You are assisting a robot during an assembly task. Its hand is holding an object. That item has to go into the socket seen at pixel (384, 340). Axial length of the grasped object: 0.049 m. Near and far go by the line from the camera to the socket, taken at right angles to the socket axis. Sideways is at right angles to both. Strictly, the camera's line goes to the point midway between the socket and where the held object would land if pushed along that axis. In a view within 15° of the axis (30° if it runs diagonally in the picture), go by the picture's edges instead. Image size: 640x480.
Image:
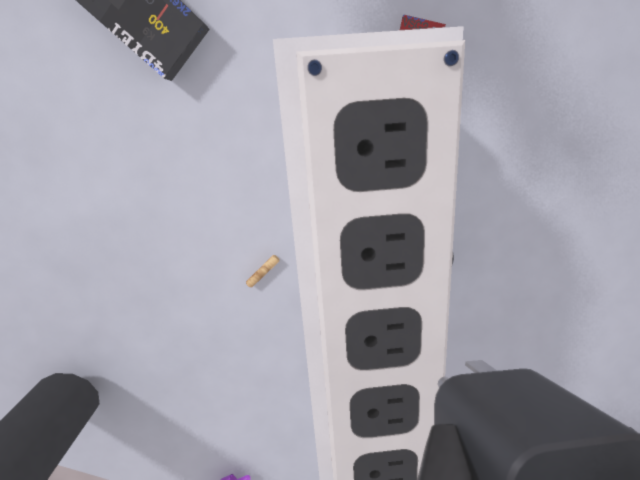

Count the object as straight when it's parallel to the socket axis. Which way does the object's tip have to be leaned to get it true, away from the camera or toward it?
Toward
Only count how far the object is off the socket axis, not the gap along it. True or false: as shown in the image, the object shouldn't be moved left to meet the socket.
False
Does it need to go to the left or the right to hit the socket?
left
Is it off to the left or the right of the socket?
right
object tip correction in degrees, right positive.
11
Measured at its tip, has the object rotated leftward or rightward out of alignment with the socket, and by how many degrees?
Leftward, 11°
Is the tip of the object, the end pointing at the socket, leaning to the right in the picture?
No
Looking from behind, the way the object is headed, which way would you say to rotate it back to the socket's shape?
Counterclockwise.
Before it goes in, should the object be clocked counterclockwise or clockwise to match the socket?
counterclockwise
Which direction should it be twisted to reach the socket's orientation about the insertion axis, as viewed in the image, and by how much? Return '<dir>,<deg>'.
counterclockwise,4
